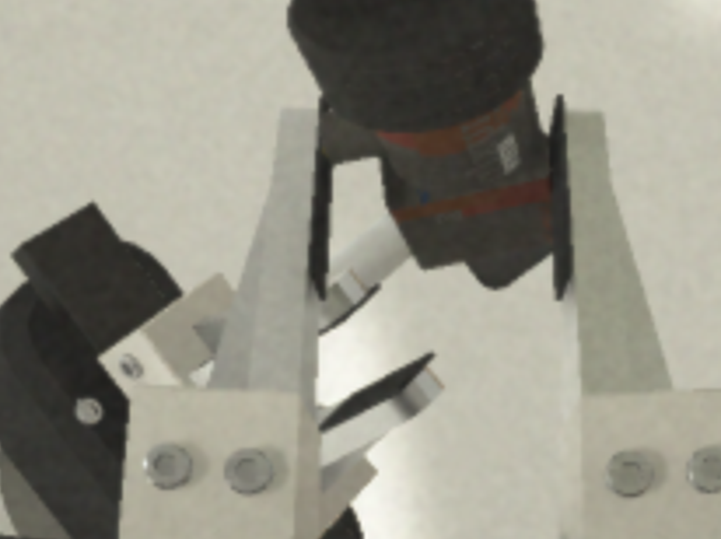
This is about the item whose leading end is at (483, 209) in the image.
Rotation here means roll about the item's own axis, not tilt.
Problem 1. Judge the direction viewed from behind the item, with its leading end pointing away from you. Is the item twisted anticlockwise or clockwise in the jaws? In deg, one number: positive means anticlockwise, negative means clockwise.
8.7
